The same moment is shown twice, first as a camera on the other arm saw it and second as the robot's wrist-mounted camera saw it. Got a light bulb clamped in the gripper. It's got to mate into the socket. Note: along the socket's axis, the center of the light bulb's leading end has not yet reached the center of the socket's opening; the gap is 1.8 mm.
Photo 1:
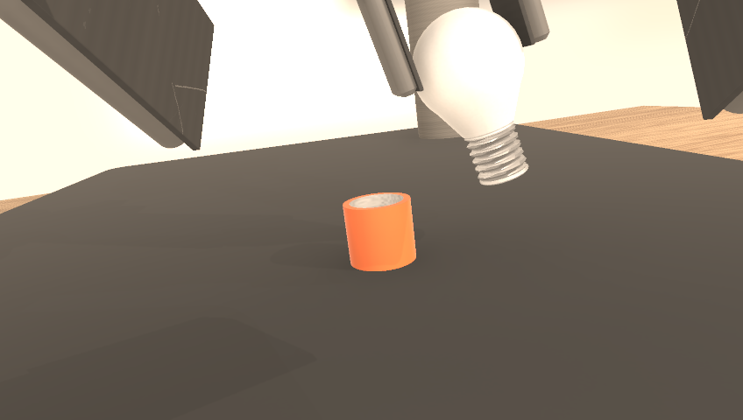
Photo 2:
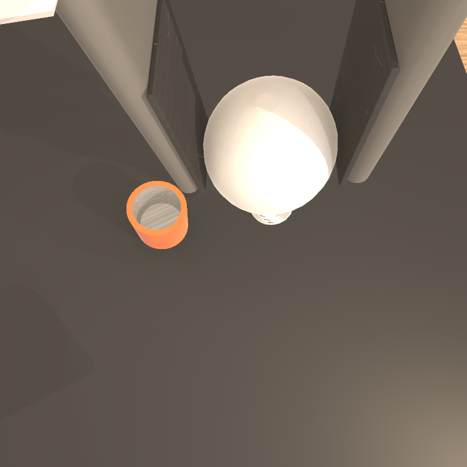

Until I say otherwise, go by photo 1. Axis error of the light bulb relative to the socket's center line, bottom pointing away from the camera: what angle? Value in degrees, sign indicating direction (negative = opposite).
2
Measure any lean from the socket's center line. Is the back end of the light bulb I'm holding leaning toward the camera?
Yes.
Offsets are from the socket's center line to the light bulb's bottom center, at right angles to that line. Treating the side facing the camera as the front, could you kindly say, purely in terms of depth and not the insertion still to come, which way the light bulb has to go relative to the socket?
Toward the front
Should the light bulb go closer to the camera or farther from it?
Closer
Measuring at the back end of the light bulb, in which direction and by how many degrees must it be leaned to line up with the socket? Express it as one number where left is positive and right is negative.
-15°
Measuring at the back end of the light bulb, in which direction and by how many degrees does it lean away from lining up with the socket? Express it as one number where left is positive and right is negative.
+15°
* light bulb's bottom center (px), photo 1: (504, 175)
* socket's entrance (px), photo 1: (376, 200)
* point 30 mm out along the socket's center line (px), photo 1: (362, 86)
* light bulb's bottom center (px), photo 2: (271, 205)
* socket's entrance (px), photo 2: (157, 207)
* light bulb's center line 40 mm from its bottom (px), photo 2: (267, 122)
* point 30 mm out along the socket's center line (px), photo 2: (139, 153)
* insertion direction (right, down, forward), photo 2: [-0.13, 0.29, 0.95]
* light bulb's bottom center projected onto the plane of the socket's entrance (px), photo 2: (269, 207)
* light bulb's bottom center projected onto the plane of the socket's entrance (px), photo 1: (504, 182)
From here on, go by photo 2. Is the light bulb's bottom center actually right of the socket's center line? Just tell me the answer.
yes
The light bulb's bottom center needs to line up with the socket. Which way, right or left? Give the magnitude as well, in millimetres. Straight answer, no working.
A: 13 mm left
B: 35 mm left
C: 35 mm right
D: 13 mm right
B
